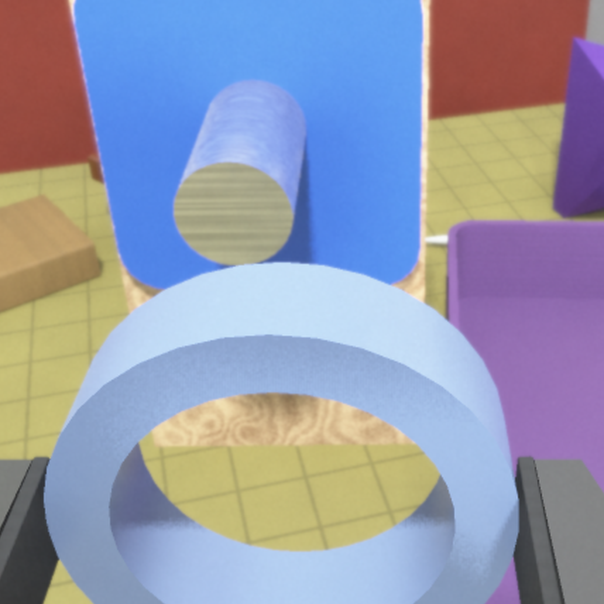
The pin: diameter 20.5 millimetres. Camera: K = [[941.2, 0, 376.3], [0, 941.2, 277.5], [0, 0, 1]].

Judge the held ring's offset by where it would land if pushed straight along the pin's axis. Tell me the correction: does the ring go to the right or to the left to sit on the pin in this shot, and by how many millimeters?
To the left, 13 millimeters
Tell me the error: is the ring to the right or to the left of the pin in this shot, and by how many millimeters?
To the right, 13 millimeters
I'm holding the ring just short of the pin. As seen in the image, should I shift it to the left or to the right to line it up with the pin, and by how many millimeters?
To the left, 13 mm
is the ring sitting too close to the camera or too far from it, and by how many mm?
too close to the camera, 14 mm
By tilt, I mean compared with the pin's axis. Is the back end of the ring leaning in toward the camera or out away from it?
toward
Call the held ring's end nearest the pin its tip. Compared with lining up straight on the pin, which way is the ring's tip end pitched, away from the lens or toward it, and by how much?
Away from the lens, 2°
